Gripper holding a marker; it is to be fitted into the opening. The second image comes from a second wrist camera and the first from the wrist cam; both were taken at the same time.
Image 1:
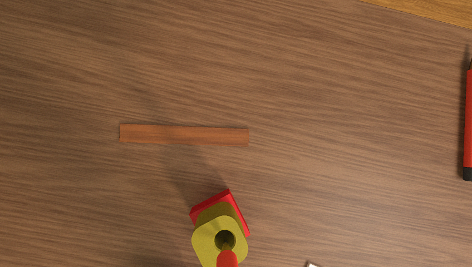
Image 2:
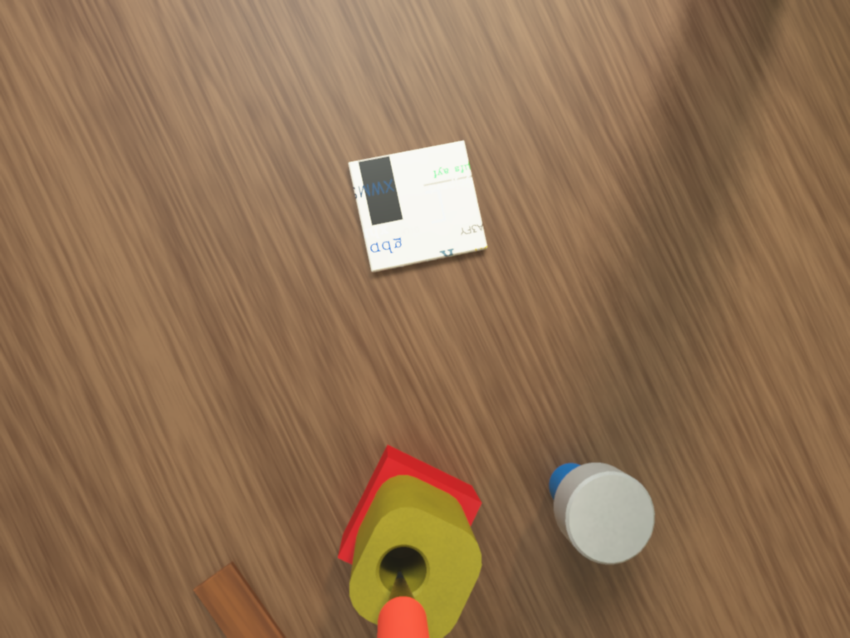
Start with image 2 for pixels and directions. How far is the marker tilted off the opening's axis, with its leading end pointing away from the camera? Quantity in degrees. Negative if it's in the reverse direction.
0

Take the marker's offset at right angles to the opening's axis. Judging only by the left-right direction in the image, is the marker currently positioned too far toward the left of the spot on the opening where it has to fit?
Yes

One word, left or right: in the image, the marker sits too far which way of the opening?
left

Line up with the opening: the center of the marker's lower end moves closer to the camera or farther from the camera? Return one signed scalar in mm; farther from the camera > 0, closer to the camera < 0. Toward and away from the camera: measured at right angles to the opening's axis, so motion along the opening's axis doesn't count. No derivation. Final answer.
0
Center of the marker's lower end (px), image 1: (225, 240)
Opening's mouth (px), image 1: (224, 240)
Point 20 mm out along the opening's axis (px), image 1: (225, 254)
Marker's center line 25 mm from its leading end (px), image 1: (226, 258)
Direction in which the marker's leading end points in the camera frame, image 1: [-0.07, 0.03, 1.00]
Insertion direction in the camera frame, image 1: [-0.07, 0.03, 1.00]
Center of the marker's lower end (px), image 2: (399, 573)
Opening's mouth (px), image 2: (403, 572)
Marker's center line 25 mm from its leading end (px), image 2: (402, 617)
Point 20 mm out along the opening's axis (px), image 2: (405, 605)
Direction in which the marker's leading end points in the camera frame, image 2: [-0.07, 0.03, 1.00]
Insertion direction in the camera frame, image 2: [-0.07, 0.03, 1.00]
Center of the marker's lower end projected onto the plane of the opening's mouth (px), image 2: (399, 571)
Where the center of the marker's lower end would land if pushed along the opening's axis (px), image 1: (225, 239)
